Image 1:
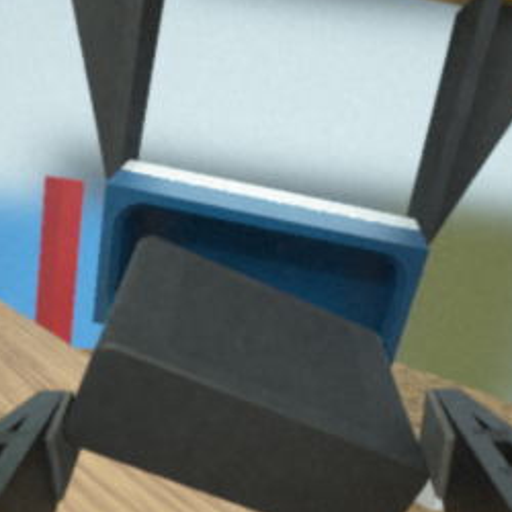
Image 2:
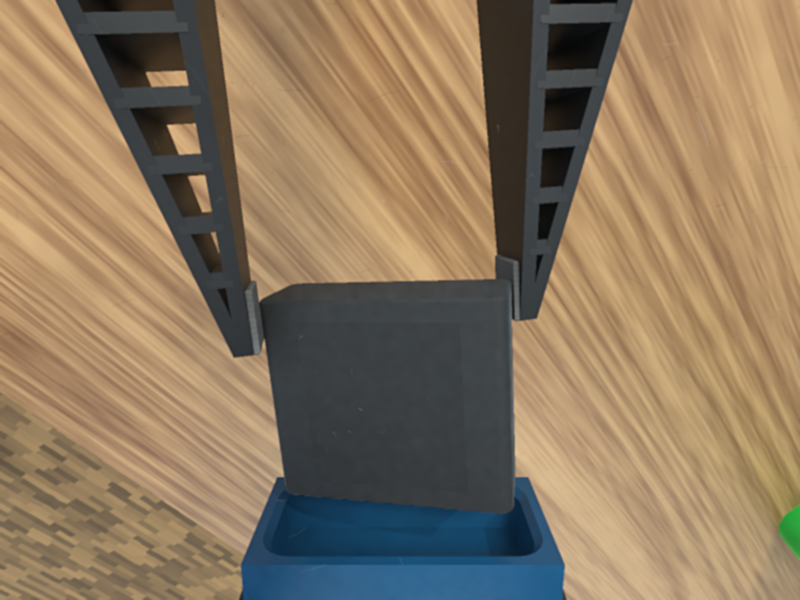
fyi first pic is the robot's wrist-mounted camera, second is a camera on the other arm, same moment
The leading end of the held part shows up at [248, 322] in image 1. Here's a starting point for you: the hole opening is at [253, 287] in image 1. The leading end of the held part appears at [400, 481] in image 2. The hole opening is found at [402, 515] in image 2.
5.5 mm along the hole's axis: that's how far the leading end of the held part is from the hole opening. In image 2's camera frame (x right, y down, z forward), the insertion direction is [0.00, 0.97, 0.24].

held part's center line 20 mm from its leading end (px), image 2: [394, 408]

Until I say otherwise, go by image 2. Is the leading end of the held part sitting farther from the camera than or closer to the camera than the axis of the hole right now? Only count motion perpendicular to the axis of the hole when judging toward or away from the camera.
farther

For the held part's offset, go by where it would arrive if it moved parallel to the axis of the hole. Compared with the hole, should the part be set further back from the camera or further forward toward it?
Further forward
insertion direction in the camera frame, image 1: [0.07, -0.46, 0.88]

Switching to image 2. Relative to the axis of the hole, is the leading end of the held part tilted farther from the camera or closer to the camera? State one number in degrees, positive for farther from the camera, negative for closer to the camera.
0
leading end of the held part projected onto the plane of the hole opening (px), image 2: [401, 500]

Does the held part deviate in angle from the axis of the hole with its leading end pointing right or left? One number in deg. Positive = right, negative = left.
+4

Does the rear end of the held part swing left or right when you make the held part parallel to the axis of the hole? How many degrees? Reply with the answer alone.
4° right
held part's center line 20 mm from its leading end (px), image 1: [249, 366]
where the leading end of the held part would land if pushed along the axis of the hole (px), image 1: [250, 312]

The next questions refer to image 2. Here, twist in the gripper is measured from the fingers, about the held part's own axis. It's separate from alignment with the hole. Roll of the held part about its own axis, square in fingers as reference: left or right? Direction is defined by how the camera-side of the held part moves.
left
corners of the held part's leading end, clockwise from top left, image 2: [315, 454], [513, 468], [510, 514], [285, 493]
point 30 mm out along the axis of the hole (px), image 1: [243, 347]

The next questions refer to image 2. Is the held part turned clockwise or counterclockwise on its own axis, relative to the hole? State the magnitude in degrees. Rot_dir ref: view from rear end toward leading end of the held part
14° clockwise

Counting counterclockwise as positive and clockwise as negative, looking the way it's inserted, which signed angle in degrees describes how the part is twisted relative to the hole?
-14°

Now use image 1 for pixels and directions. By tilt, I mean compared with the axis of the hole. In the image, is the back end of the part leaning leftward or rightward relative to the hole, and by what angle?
Rightward, 4°

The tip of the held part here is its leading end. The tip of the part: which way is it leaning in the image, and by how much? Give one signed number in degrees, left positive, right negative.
4°
